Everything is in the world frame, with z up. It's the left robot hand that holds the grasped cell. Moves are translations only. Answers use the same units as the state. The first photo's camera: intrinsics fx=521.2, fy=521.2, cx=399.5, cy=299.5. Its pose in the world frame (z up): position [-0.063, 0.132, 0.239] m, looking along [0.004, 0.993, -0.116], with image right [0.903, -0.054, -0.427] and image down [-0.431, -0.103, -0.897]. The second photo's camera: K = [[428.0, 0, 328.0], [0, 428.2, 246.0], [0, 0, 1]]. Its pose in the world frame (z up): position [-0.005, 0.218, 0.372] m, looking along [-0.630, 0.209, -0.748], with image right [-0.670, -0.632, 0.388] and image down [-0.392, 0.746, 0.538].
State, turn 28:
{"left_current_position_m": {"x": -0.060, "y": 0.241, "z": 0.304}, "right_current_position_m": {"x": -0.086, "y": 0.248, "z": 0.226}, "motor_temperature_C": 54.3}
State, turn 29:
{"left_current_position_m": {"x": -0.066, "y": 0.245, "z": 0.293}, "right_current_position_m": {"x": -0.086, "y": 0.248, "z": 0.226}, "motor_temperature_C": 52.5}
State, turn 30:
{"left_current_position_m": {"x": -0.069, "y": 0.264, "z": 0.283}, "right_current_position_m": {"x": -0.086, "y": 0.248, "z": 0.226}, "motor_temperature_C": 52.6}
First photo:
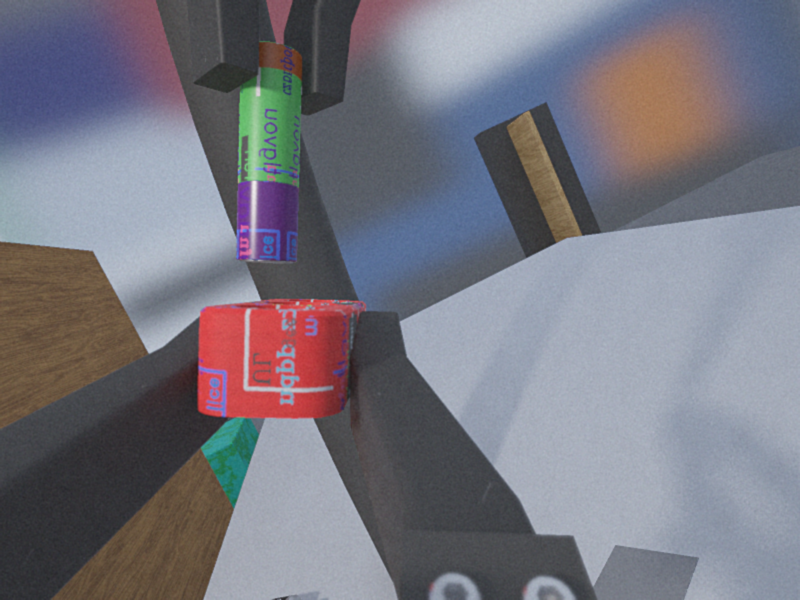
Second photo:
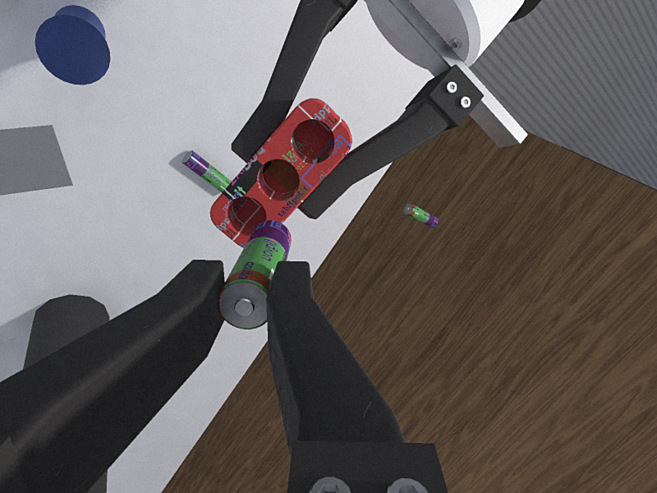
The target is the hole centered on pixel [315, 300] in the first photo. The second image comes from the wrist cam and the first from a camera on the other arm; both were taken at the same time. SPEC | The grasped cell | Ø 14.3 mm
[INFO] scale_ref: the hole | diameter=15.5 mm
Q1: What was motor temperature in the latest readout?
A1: 52.6 C
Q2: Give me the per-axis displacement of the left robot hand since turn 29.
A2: {"x": -0.003, "y": 0.019, "z": -0.010}
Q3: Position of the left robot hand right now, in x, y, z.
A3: {"x": -0.069, "y": 0.264, "z": 0.283}
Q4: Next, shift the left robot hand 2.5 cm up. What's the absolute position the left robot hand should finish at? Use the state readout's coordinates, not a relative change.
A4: {"x": -0.069, "y": 0.264, "z": 0.308}
